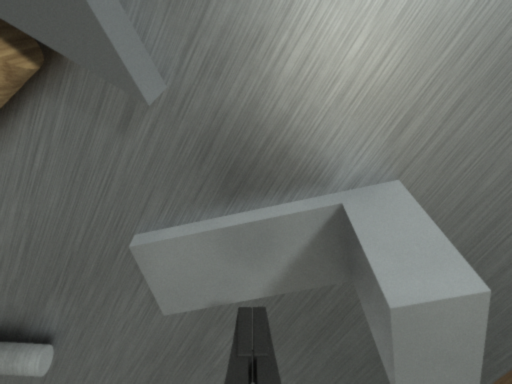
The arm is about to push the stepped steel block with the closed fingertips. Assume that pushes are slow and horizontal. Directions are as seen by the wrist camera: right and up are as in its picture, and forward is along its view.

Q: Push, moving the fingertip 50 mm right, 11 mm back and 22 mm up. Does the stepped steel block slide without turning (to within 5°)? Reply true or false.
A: true

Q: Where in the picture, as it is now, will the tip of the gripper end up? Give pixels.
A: [379, 273]

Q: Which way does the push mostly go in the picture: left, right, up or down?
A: right
